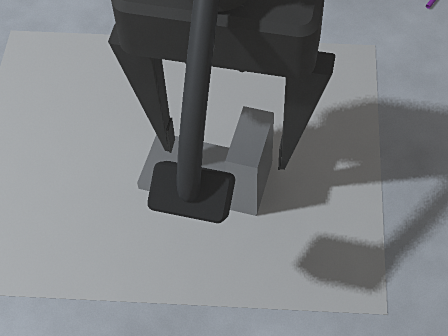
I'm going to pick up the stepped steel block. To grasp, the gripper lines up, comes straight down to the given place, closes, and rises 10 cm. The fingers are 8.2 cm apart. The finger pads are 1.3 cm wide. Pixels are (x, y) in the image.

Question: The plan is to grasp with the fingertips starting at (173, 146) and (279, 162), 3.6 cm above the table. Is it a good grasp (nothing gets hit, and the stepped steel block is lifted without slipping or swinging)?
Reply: Yes.
